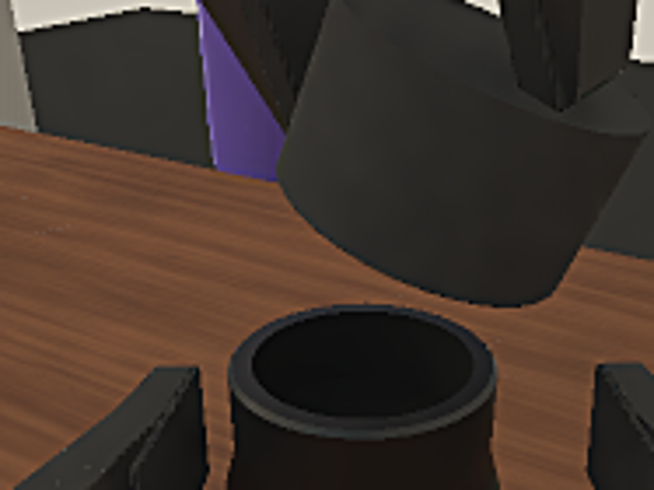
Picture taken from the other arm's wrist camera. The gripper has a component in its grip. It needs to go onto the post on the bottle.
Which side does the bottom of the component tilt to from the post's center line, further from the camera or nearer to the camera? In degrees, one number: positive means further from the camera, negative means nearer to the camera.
4
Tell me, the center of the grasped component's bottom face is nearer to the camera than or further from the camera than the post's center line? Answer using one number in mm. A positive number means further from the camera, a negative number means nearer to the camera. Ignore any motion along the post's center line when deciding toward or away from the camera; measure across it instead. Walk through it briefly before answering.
Bottom at (420, 218), post at (362, 359)
Gap along the axis ≈ 20.5 mm
Pushed straight on, it lands at (416, 333)
Its miss has a component of 27.1 px further from the camera
Scale that way ≈ 2.79 px/mm
Offset = 27.1 / 2.79 = 9.7 mm
Answer: 9.7
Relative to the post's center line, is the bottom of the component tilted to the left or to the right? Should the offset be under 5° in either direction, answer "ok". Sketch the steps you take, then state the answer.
Bottom at (420, 218)
20 mm back along its center line: (474, 99)
If it were straight, that would be at (425, 87)
The difference has a component of 48.4 px to the right
At about 6.8 px/mm, that's 48.4 / 6.8 = 7.1 mm
Its tail end leans asin(7.1 / 20) = 21° that way, so its bottom points to the left
Answer: Left
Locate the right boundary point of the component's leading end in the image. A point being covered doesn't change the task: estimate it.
(556, 268)
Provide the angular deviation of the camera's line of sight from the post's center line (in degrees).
61
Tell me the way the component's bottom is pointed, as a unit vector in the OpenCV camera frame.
[-0.34, 0.73, 0.59]
